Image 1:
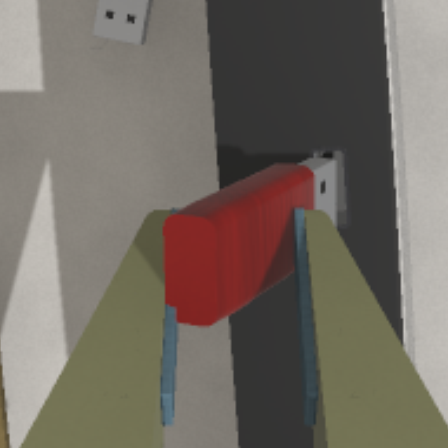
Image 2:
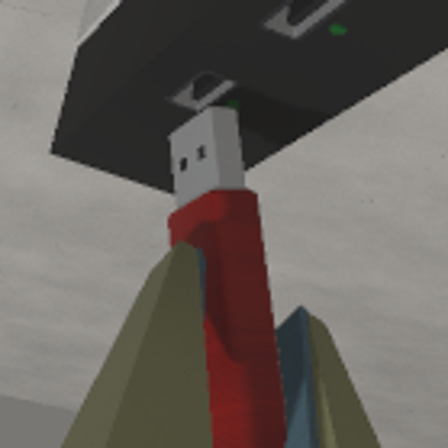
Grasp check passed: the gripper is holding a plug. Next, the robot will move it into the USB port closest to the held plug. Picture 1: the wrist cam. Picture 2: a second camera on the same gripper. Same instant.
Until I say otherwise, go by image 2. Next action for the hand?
Tilt the plug's rear end 16 degrees to the left and 4 degrees nearer to the camera, pivoting on its tip. Roll it 4 degrees anticlockwise, as seen from its rear end. Move the plug 0.7 mm to the left. Then push it straight in.
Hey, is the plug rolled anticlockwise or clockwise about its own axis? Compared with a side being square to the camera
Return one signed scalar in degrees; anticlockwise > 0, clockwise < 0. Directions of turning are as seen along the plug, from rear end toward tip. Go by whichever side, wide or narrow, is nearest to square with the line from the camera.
-32
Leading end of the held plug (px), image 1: (323,194)
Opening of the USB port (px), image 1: (330,188)
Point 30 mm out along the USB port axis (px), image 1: (311,227)
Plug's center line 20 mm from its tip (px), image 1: (271,225)
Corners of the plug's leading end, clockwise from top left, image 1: (309,157), (336,158), (336,231), (310,229)
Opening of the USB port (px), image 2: (202,92)
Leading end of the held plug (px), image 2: (201,121)
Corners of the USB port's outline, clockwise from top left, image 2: (170,100), (205,71), (235,83), (198,111)
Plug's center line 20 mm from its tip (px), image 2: (217,261)
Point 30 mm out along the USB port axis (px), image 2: (163,296)
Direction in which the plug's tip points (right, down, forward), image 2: [-0.12, -0.88, 0.46]
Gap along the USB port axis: 4.5 mm
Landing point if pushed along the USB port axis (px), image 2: (207,93)
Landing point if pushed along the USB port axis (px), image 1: (325,189)
